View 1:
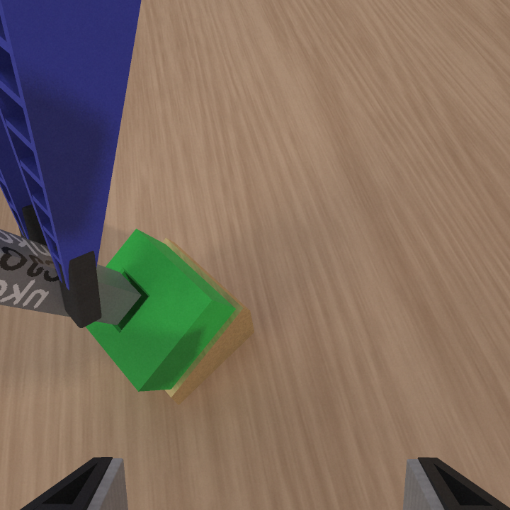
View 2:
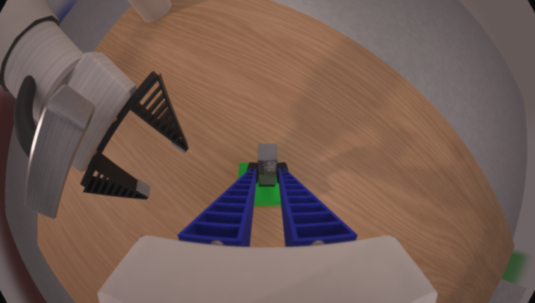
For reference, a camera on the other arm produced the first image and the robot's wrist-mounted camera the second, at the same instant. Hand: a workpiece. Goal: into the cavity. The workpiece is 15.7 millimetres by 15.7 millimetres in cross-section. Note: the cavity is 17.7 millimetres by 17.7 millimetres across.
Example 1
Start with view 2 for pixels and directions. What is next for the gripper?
It's lined up and straight, so slide it straight in.
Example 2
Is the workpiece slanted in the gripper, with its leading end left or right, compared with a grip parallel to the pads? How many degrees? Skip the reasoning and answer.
0.0°
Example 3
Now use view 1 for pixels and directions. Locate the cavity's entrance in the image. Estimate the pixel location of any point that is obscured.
[121, 299]
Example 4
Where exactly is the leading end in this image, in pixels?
[119, 298]
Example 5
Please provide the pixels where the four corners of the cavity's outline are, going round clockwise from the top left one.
[122, 270], [147, 296], [120, 329], [96, 302]
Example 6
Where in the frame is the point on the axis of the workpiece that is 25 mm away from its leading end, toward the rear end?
[74, 286]
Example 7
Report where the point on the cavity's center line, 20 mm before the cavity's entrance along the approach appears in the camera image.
[87, 290]
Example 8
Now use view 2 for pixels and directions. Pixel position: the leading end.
[267, 178]
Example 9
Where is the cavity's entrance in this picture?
[267, 178]
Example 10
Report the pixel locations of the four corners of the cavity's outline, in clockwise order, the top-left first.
[259, 171], [274, 171], [275, 186], [259, 186]
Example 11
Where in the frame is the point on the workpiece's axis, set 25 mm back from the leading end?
[267, 169]
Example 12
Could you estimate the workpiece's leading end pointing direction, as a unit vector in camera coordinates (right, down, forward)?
[0.00, 0.46, 0.89]
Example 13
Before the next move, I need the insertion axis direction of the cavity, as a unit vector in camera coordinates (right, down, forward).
[0.00, 0.47, 0.88]
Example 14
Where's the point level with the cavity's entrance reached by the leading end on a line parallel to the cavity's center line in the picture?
[267, 178]
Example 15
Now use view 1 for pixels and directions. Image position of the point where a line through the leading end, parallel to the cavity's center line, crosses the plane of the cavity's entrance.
[120, 298]
